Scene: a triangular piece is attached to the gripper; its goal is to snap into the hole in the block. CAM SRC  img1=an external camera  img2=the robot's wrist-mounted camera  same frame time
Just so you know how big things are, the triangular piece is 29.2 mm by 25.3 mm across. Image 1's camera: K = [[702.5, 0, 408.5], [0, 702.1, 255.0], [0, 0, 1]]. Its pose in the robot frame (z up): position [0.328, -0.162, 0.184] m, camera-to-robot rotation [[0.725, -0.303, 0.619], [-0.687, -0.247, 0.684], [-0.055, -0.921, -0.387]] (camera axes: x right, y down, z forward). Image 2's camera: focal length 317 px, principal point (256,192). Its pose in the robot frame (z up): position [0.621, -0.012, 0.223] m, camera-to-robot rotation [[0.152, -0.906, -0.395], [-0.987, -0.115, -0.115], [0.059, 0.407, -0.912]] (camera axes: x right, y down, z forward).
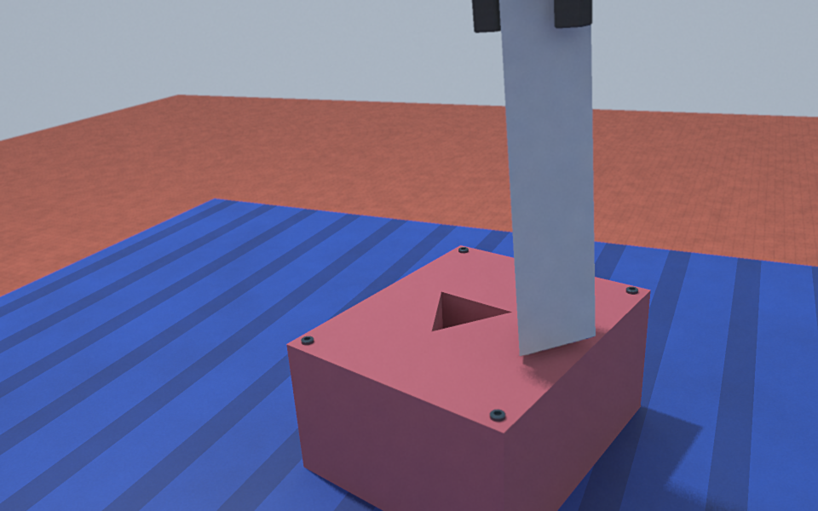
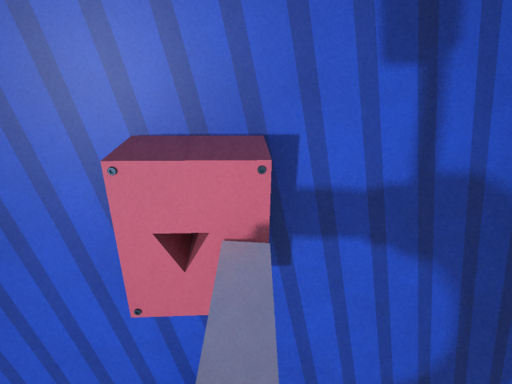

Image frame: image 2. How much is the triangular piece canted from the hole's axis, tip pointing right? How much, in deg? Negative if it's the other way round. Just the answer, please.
4
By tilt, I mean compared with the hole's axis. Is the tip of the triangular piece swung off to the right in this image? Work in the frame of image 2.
Yes.
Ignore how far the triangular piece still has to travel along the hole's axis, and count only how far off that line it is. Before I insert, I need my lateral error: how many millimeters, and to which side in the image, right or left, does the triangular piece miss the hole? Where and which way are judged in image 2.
39.1 mm, right
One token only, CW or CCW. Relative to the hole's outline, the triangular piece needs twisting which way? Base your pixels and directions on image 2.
CCW
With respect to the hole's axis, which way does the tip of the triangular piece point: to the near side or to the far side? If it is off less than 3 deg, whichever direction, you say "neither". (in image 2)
neither
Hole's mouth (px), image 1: (461,311)
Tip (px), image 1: (546,337)
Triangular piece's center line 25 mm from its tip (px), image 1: (543,272)
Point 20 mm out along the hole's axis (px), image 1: (460,264)
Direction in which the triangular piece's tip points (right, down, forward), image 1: [0.11, 0.93, 0.35]
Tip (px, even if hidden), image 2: (245,252)
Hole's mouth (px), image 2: (182,246)
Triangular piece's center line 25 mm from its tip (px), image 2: (243,279)
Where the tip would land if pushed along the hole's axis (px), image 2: (245,250)
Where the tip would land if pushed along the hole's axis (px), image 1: (546,342)
